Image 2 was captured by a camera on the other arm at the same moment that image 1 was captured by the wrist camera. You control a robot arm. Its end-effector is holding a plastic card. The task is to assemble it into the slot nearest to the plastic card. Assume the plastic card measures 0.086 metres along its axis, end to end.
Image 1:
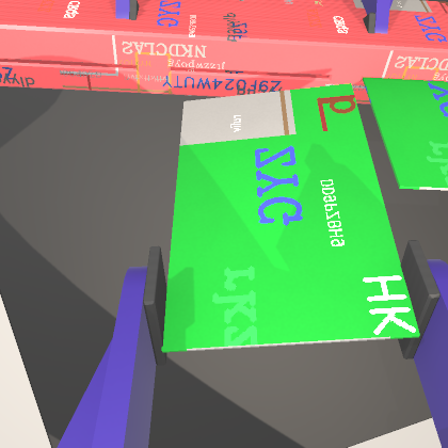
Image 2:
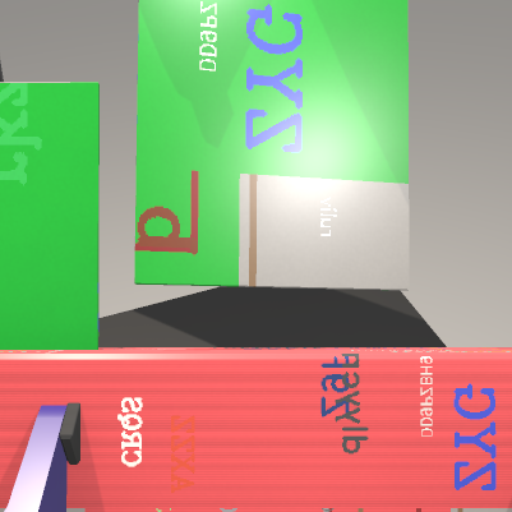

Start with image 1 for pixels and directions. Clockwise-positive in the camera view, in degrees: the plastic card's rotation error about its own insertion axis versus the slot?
-11°
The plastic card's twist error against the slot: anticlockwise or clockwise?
The twist error is anticlockwise.
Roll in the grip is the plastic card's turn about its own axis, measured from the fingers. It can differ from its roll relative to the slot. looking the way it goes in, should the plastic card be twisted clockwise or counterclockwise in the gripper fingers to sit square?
clockwise
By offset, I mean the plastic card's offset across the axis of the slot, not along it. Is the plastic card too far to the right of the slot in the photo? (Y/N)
Y
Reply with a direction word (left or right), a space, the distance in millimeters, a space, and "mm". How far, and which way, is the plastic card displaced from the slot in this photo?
right 4.6 mm
